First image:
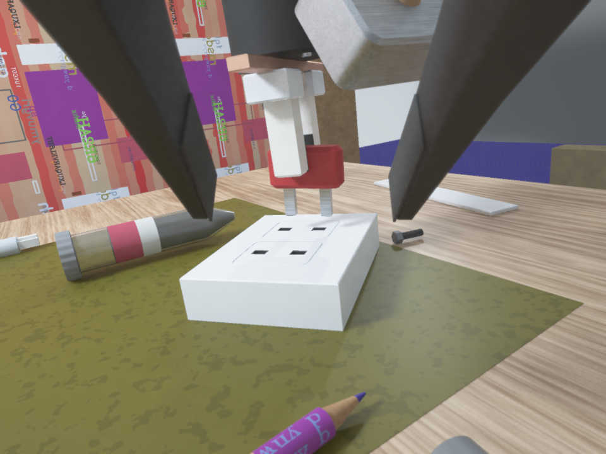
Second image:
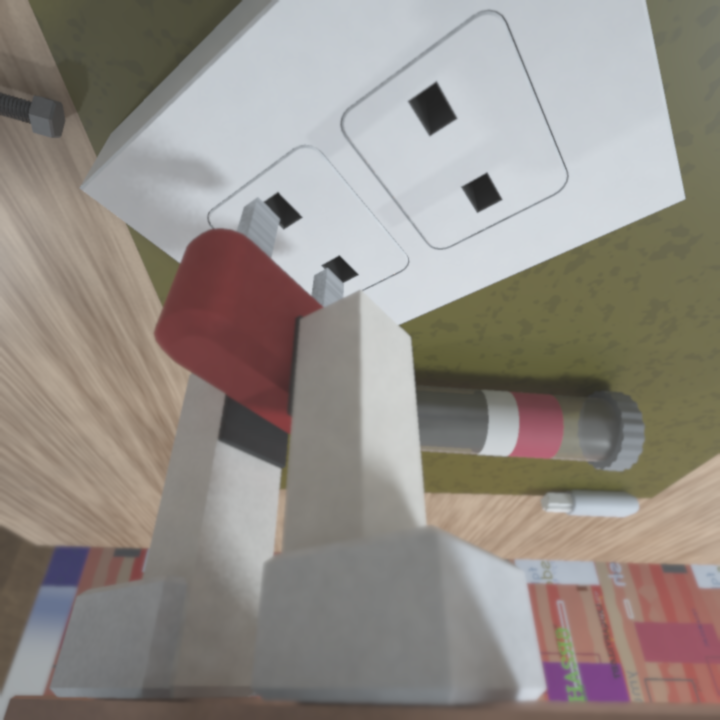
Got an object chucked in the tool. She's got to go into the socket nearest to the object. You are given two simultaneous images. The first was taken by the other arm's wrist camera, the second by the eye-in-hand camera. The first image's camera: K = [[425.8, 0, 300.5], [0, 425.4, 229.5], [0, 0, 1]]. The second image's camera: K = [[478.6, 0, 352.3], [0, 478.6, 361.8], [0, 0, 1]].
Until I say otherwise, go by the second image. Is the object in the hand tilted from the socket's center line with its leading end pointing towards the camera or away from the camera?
Away
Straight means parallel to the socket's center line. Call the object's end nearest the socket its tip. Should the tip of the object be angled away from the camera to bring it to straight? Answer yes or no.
no
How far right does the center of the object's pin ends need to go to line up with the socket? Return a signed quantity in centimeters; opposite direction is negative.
0.31
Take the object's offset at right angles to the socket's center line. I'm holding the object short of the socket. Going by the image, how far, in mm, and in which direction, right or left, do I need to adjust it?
3.1 mm, right
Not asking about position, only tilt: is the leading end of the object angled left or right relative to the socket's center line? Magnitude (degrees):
Right, 2°
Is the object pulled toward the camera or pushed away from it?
pulled
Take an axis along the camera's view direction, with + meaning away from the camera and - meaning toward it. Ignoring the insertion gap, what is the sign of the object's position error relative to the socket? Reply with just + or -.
-
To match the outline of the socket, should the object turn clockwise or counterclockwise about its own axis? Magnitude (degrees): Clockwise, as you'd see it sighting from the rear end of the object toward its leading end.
0°
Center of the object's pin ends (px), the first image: [309, 215]
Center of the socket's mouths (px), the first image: [301, 229]
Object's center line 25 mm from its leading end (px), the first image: [306, 173]
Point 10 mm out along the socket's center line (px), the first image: [299, 213]
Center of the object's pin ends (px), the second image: [298, 247]
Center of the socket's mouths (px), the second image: [312, 242]
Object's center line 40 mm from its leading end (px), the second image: [272, 400]
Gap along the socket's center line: 0.93 cm
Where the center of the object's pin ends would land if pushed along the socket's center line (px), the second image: [301, 219]
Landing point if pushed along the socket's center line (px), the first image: [310, 230]
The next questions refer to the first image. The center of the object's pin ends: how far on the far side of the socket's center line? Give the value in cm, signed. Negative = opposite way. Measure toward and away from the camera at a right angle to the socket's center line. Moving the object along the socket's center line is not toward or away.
-0.43
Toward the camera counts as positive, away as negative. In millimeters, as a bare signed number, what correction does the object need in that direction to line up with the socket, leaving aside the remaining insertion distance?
-4.3
